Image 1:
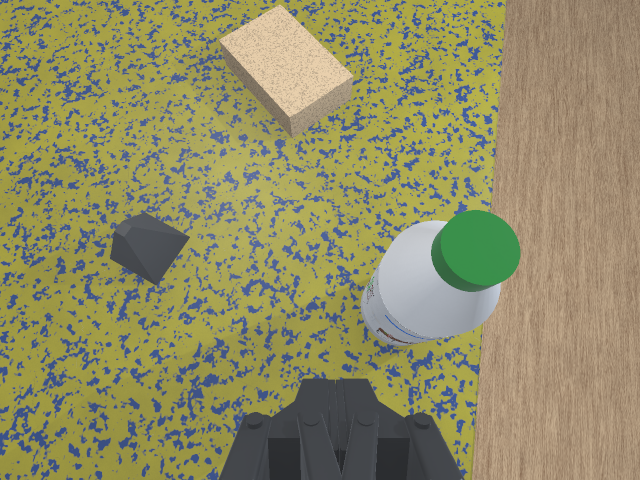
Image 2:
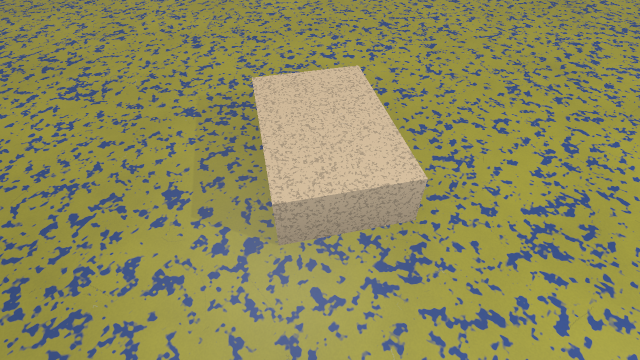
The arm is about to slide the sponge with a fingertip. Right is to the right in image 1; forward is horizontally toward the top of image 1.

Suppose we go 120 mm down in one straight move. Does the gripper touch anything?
No
